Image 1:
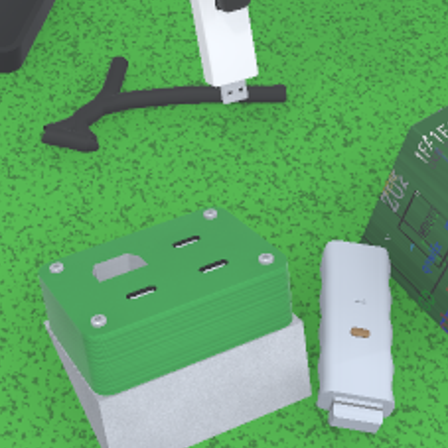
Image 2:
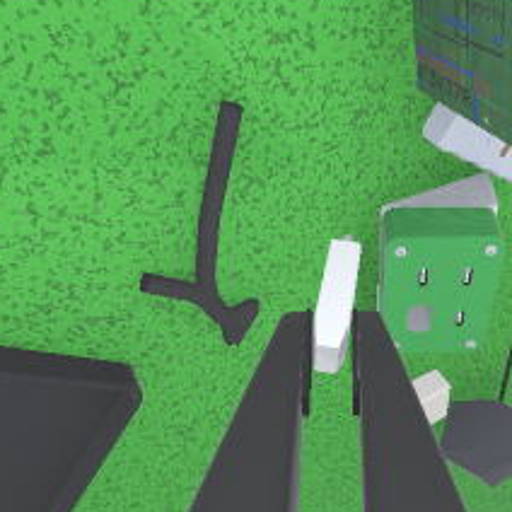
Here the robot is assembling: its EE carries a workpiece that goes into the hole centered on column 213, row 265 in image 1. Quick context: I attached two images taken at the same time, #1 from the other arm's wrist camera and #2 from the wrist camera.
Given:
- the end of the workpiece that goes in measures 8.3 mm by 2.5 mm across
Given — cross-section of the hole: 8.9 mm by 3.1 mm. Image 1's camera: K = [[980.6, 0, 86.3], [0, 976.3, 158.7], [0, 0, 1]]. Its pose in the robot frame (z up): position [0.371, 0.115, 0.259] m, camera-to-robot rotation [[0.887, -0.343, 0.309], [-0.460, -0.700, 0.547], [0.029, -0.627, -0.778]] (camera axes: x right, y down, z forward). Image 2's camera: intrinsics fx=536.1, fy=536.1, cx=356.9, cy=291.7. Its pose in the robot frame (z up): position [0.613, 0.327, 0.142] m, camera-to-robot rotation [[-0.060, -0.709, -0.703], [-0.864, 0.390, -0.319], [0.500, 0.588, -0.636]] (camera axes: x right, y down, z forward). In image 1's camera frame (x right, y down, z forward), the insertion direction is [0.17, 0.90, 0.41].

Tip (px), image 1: [235, 100]
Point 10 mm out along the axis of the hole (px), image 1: [209, 234]
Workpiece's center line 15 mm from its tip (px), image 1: [227, 54]
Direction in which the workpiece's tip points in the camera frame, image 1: [0.21, 0.93, 0.30]
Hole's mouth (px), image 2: [467, 276]
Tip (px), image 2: [347, 245]
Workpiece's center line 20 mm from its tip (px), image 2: [338, 291]
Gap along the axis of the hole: 25.4 mm
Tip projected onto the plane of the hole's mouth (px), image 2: [346, 197]
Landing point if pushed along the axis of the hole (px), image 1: [243, 172]

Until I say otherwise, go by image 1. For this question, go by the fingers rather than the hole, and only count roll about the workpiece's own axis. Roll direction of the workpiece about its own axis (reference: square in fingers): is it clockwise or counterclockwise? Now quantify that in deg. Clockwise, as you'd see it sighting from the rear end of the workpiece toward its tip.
Hard to tell from this view: somewhere between 27° clockwise and 2° counterclockwise. A closer look or another angle would help.

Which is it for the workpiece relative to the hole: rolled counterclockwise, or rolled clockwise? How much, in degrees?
Unclear from this view: somewhere between 11° clockwise and 18° counterclockwise. A closer look or another angle would help.

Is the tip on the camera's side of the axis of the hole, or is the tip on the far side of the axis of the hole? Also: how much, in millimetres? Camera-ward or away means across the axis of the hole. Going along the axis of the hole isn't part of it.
55.5 mm to the far side

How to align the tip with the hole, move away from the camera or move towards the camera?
Towards

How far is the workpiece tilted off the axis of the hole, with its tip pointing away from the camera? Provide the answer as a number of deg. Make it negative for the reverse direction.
-6

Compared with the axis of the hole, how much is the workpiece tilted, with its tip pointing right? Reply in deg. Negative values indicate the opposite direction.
3
